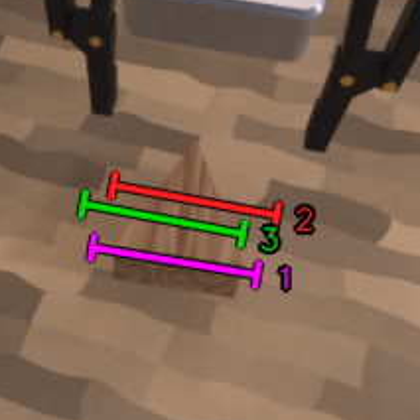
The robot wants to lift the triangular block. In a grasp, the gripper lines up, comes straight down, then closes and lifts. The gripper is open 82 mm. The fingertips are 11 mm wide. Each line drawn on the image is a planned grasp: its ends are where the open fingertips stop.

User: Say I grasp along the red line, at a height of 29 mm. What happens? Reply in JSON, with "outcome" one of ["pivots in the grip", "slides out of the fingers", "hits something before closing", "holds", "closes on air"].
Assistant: {"outcome": "holds"}
